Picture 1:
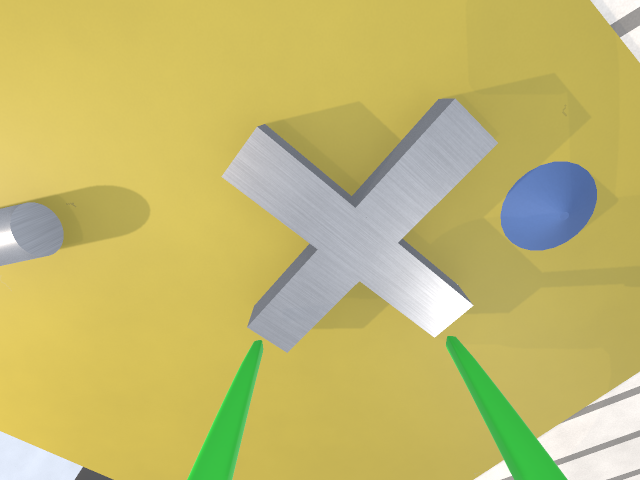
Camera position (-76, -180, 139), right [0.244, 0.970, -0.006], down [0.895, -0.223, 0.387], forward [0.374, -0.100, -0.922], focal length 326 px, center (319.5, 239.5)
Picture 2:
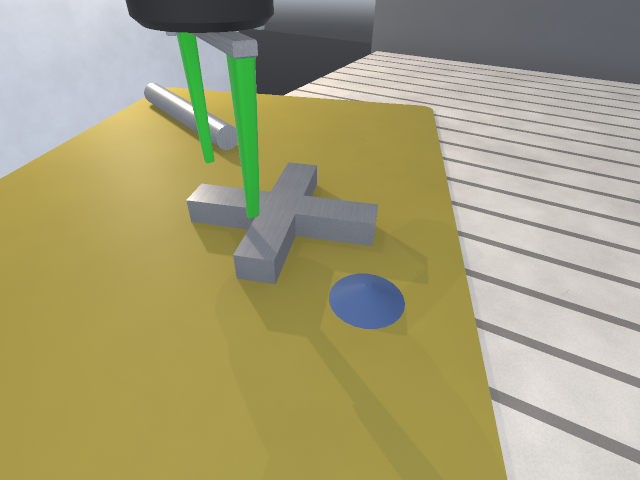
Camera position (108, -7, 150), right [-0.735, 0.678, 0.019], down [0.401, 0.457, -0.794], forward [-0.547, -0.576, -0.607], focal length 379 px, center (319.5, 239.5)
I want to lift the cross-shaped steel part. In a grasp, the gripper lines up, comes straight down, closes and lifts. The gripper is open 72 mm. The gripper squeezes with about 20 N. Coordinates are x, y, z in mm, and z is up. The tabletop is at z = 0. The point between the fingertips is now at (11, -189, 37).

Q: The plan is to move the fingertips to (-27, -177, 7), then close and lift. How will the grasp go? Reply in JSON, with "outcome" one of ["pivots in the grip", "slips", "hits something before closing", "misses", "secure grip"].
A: {"outcome": "secure grip"}

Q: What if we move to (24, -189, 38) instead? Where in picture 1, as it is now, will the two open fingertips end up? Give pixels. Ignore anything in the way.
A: (271, 371) and (450, 367)

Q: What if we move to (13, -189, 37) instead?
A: (264, 349) and (446, 345)
